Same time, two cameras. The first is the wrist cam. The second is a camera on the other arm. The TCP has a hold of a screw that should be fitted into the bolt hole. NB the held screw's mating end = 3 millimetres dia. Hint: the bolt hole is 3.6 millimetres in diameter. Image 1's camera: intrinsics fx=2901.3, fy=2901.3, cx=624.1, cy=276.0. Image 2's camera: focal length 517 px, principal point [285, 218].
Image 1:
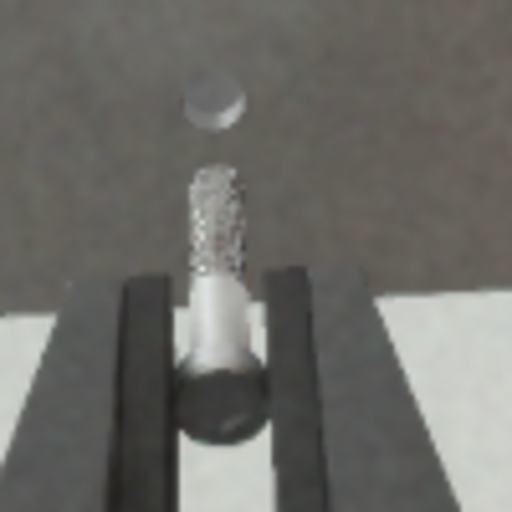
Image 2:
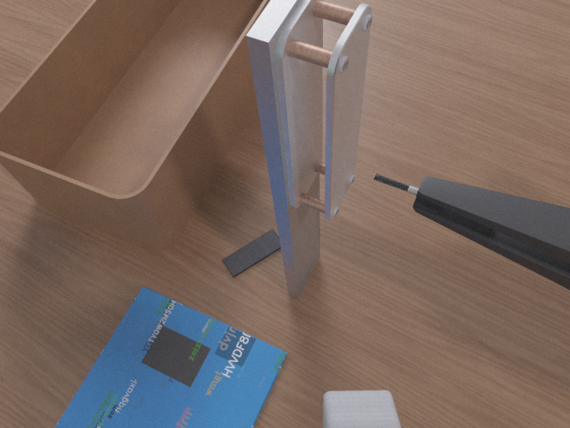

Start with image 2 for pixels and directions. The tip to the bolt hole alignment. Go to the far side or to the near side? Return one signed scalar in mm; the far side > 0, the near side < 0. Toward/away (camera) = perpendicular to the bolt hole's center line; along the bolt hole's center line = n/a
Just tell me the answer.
0
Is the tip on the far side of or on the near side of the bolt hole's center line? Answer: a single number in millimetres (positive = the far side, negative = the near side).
0
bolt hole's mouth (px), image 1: [212, 101]
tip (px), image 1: [216, 189]
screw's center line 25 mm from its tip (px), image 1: [221, 401]
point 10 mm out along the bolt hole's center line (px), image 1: [214, 167]
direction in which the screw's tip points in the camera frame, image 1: [-0.14, -0.42, 0.90]
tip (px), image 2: [374, 176]
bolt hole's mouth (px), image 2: [344, 165]
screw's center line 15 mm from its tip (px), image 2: [411, 189]
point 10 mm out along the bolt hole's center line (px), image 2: [367, 173]
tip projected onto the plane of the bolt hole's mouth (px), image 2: [344, 165]
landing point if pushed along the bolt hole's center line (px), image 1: [213, 102]
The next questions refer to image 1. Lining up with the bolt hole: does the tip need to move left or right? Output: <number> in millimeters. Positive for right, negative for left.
0
